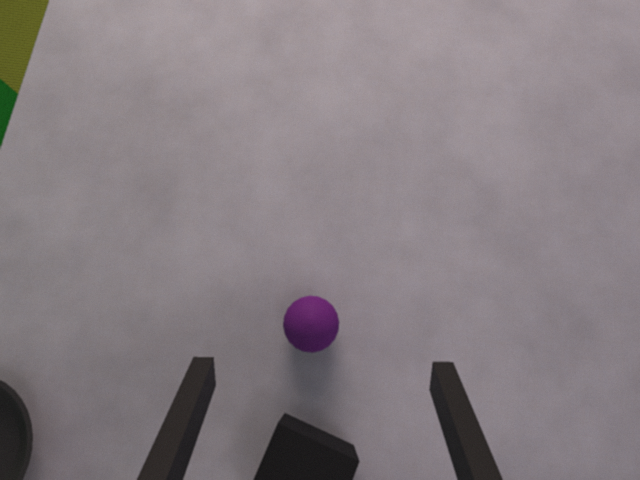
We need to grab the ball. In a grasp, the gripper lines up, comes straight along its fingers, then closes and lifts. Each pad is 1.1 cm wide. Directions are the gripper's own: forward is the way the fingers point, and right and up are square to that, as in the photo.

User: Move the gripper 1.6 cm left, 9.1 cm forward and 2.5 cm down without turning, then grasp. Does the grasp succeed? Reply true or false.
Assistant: false

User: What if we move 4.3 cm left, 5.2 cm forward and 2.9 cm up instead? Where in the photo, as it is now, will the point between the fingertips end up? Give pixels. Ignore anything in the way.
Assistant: (219, 233)

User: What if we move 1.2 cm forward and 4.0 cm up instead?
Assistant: (324, 245)

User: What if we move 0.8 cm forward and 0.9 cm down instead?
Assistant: (322, 381)
